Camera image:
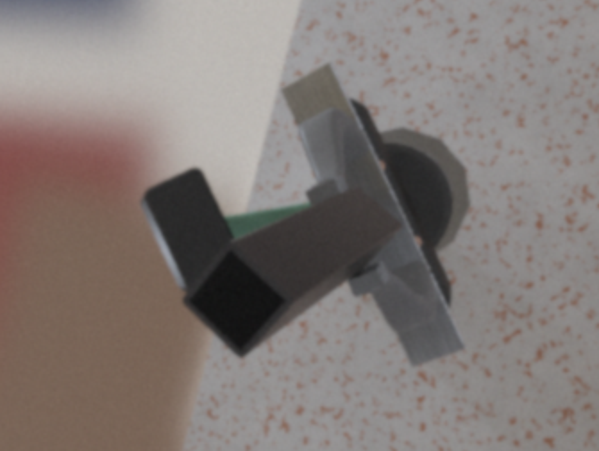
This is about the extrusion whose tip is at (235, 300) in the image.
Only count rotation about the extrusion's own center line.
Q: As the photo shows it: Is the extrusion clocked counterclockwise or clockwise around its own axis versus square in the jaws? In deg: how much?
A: counterclockwise, 24 degrees
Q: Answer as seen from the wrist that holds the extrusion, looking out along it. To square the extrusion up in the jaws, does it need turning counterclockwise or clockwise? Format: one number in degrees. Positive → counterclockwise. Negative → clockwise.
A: 24
